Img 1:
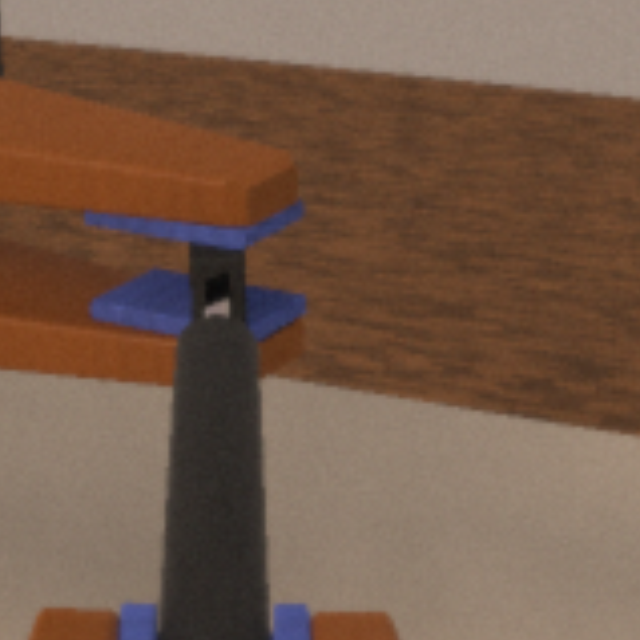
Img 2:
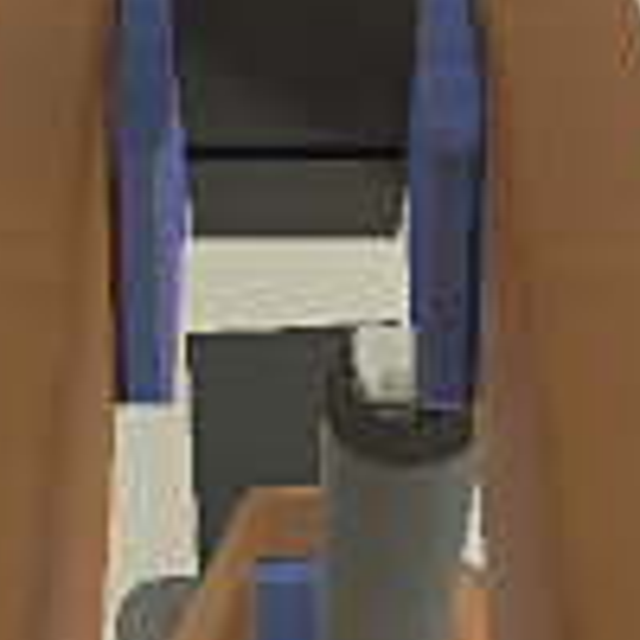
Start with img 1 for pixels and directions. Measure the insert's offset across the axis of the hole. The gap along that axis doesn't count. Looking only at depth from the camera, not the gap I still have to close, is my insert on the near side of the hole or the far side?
It's on the near side.

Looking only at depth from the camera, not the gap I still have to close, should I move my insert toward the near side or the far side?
Toward the far side.

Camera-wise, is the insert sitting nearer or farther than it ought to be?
nearer
